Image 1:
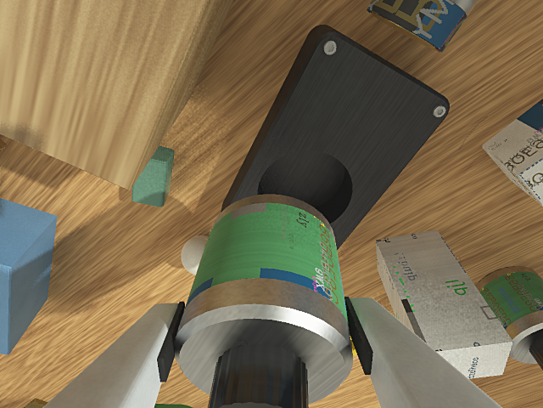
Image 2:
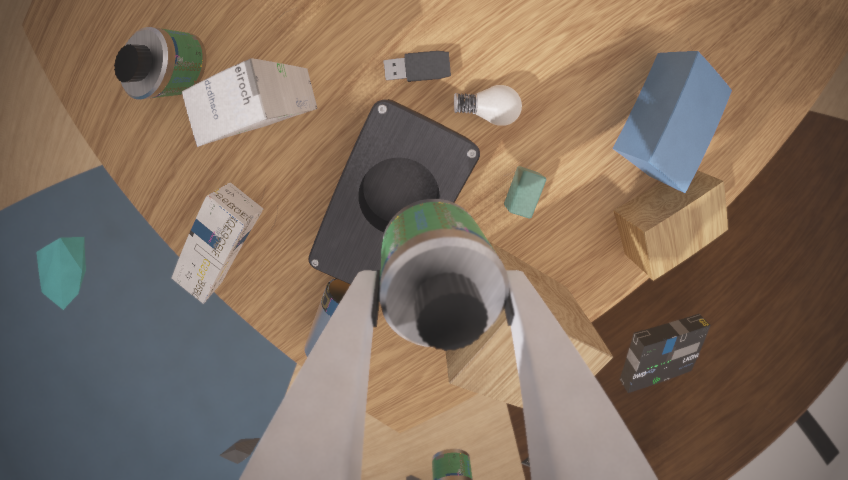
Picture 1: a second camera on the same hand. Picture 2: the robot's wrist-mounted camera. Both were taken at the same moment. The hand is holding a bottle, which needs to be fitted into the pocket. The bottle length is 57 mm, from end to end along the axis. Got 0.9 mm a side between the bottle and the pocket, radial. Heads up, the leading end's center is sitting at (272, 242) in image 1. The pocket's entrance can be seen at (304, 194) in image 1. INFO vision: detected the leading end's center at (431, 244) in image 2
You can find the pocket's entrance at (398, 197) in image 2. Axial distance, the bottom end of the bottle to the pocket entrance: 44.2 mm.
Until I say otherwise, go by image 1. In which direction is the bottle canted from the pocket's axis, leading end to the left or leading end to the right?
right
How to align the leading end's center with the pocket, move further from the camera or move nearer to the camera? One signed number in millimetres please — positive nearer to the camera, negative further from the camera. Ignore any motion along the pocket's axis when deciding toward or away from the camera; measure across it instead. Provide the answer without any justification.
-9.9
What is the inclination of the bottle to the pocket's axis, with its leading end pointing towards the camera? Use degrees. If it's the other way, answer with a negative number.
0
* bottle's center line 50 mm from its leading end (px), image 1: (259, 391)
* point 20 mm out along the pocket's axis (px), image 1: (309, 219)
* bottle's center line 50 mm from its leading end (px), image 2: (449, 309)
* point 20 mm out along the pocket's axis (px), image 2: (397, 209)
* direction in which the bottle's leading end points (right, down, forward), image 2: [-0.09, -0.39, 0.92]
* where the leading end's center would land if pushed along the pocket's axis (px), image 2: (428, 211)
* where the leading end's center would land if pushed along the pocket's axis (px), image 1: (270, 179)
